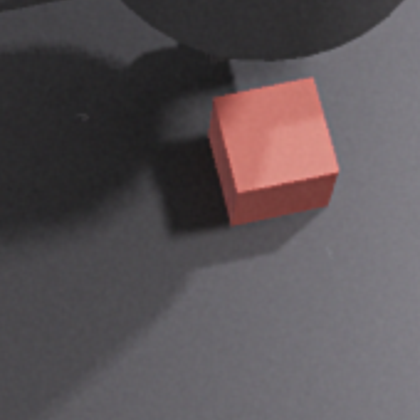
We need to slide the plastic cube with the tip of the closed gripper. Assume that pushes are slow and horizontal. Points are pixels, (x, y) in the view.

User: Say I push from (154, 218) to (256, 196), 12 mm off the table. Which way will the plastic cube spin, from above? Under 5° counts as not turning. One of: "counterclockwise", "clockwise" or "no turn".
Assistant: counterclockwise

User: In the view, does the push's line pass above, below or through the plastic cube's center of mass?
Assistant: Below it

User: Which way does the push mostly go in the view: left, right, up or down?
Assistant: right
